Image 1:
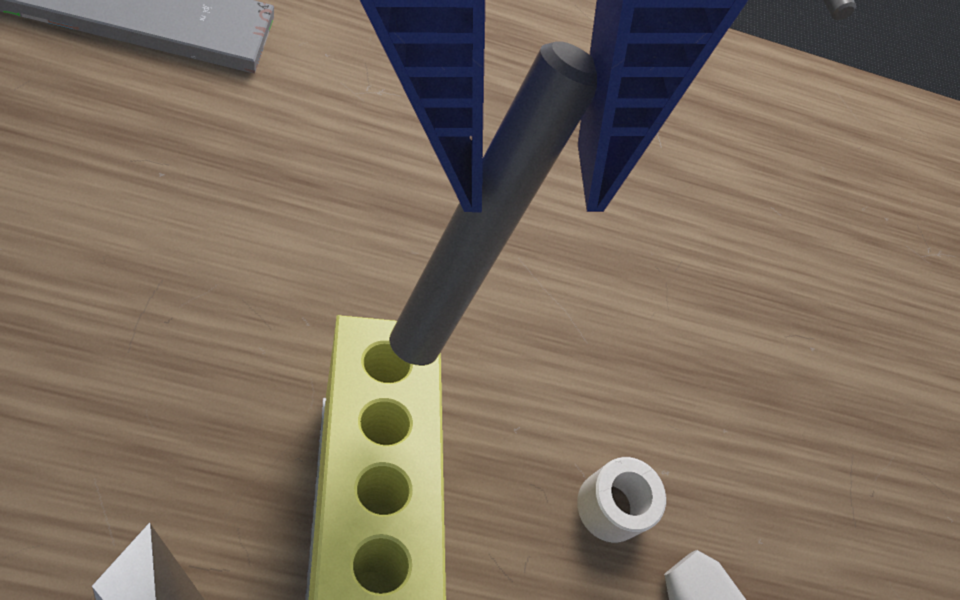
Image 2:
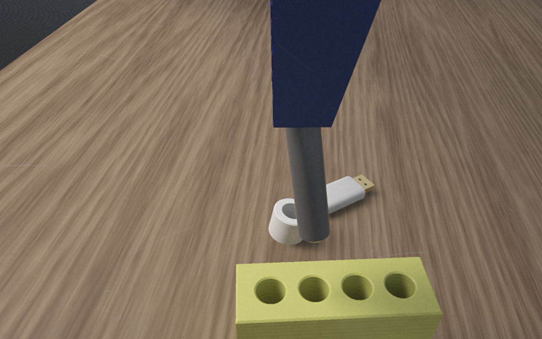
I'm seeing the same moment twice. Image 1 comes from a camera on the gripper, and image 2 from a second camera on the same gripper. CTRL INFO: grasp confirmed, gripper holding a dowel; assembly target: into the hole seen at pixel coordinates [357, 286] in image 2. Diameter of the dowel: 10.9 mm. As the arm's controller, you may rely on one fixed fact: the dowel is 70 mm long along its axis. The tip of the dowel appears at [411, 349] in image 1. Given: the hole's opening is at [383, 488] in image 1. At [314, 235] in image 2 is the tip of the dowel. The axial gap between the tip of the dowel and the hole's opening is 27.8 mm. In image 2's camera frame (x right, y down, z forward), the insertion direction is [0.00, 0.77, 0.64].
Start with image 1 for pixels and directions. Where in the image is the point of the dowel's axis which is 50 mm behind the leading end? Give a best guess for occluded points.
[519, 158]
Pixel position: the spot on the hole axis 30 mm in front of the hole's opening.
[403, 420]
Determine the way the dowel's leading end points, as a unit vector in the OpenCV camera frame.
[-0.41, 0.67, 0.62]
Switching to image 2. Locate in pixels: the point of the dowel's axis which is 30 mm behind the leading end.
[306, 157]
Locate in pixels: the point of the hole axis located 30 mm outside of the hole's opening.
[369, 232]
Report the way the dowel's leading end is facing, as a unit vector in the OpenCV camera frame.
[0.13, 0.88, 0.46]
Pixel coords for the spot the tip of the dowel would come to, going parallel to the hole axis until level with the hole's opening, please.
[309, 284]
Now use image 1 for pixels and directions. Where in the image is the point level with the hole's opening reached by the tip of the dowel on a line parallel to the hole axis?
[393, 416]
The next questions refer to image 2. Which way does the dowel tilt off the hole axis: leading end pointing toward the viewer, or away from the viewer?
Toward
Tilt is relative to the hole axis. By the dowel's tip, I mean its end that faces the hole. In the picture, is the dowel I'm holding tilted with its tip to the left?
No
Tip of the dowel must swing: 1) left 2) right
1
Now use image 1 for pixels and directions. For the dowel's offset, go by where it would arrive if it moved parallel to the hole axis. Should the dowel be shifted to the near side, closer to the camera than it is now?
Yes
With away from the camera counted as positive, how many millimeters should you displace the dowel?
-18.0 mm
